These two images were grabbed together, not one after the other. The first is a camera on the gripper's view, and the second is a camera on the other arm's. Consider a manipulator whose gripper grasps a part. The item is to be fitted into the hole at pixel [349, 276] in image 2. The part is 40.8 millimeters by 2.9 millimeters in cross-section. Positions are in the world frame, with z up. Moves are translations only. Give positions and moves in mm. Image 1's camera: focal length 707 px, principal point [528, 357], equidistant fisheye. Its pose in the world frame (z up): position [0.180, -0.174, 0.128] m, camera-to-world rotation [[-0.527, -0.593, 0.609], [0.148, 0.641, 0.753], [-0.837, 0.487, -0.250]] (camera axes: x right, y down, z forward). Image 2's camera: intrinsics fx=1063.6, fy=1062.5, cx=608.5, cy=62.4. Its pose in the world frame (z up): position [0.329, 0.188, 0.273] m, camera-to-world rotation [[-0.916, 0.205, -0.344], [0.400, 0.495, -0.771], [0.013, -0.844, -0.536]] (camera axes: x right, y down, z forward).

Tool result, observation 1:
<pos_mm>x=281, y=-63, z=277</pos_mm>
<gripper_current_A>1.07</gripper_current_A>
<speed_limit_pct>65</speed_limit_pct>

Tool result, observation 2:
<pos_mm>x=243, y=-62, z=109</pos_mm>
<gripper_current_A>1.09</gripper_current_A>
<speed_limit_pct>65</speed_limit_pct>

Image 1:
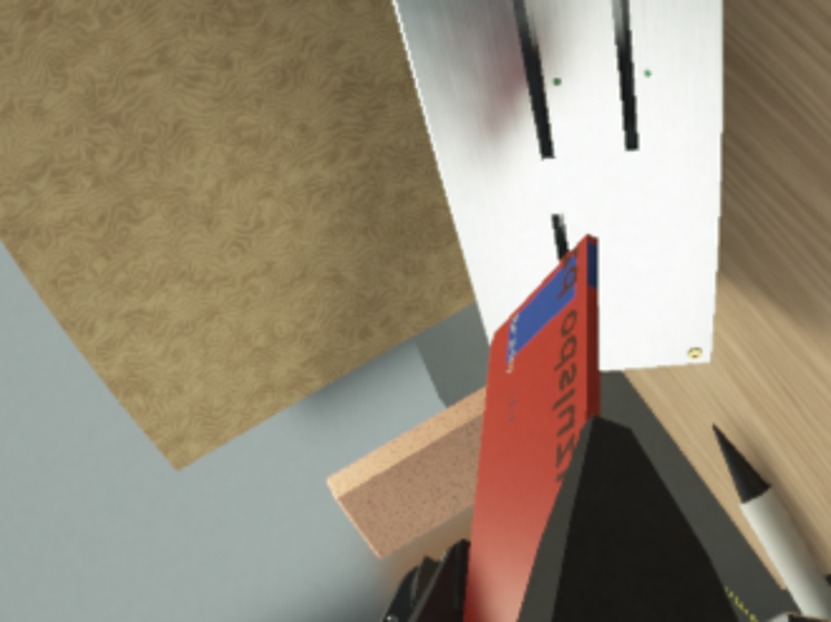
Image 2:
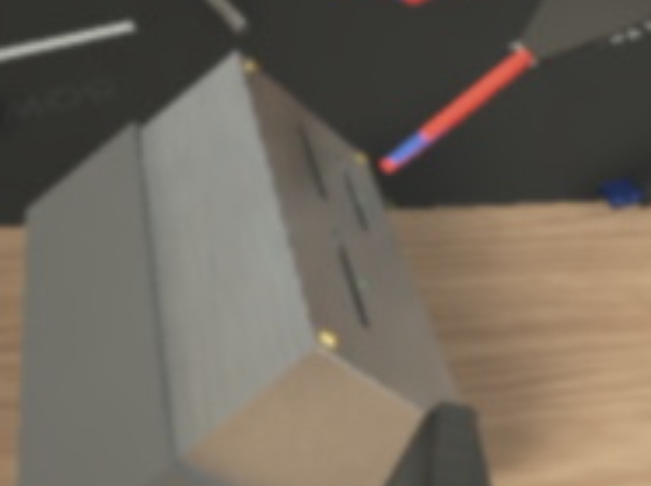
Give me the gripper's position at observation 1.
x=281, y=-63, z=277

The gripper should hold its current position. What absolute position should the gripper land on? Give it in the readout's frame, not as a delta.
x=243, y=-62, z=109

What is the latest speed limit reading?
65%
